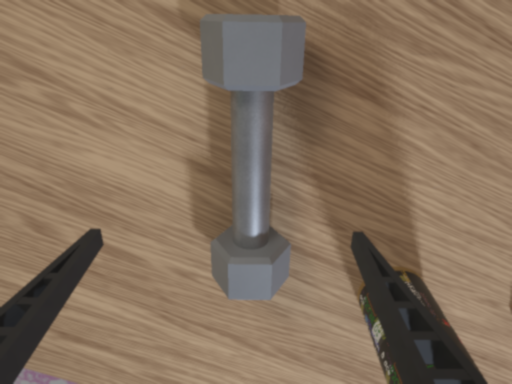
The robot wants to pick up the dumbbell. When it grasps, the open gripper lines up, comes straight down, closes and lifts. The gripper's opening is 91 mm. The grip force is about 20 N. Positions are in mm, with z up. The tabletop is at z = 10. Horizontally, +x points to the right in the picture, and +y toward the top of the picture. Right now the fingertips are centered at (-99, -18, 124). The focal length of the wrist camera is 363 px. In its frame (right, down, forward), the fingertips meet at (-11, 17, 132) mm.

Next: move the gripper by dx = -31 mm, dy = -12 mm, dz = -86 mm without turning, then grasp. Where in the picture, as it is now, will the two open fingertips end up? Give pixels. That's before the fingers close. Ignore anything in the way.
(109, 173) and (263, 175)

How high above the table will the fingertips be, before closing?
29 mm

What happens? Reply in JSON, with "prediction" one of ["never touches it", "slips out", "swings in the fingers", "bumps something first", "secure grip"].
{"prediction": "bumps something first"}

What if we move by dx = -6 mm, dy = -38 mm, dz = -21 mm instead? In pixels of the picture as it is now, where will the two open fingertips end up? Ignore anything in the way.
(121, 280) and (318, 282)

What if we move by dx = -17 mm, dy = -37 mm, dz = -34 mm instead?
(107, 263) and (292, 265)

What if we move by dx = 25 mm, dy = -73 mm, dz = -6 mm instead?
(189, 362) and (383, 364)

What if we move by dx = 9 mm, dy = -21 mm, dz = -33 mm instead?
(156, 236) and (349, 238)

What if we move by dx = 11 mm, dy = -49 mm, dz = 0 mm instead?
(150, 334) and (364, 337)

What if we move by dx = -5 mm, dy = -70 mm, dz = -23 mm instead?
(135, 328) and (315, 330)

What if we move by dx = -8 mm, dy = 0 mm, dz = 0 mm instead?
(79, 236) and (329, 239)

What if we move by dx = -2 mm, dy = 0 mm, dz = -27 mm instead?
(122, 202) and (333, 204)
